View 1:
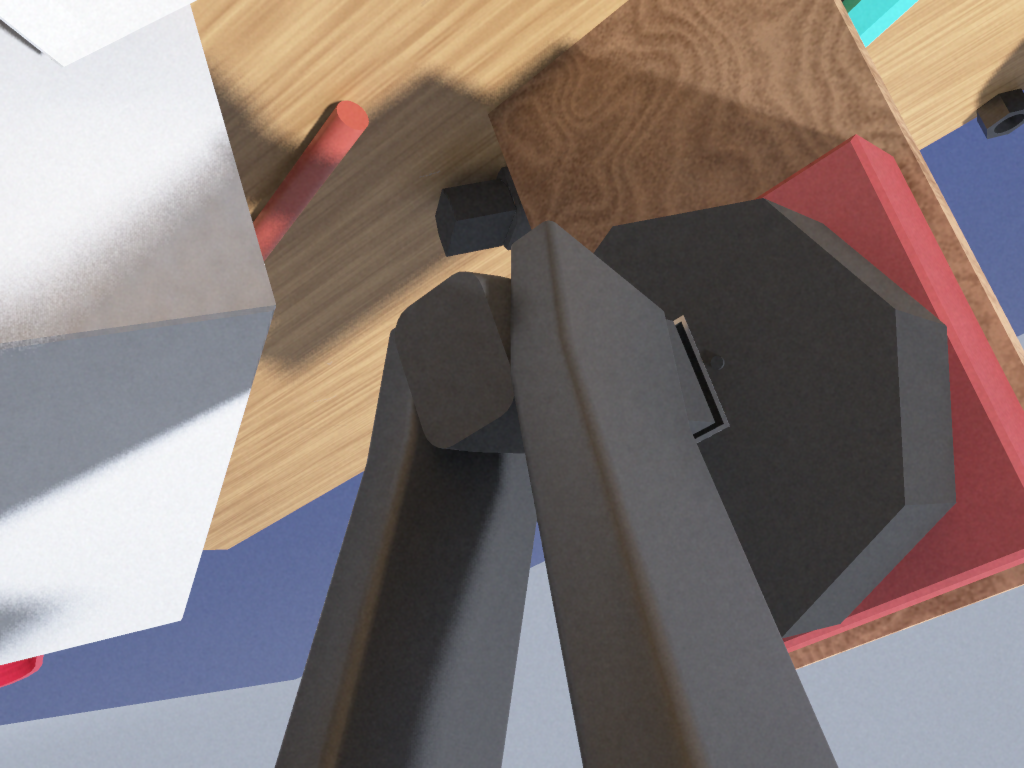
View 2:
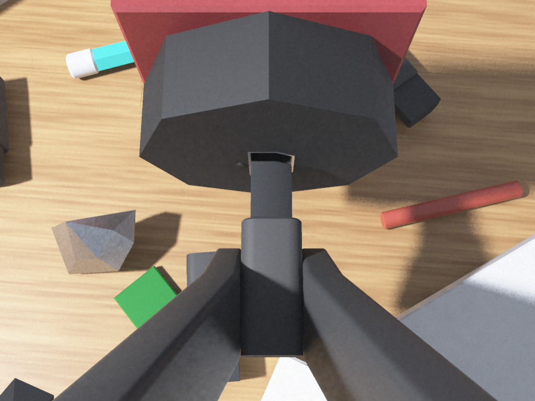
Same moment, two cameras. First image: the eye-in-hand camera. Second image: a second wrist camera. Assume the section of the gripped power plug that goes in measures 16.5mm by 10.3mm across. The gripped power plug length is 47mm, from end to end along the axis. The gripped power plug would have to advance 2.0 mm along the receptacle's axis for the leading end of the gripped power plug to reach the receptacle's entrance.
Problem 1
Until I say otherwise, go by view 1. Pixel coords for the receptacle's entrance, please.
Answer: (673, 387)

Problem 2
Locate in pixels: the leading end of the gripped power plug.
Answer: (666, 387)

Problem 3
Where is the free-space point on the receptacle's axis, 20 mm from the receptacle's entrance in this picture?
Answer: (597, 378)

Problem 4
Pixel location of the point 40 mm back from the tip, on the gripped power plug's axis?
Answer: (493, 365)

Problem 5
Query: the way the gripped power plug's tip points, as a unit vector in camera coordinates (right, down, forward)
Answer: [0.62, 0.07, 0.78]

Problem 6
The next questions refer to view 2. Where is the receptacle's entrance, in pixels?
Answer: (271, 164)

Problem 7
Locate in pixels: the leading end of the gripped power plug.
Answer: (271, 171)

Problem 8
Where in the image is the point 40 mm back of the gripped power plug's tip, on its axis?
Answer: (271, 325)

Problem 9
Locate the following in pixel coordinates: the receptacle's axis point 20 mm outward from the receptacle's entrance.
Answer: (271, 237)

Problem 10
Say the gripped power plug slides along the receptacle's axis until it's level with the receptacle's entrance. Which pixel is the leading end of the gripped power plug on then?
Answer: (271, 164)

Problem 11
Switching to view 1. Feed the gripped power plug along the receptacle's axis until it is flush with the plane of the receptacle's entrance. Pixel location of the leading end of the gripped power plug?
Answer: (673, 387)
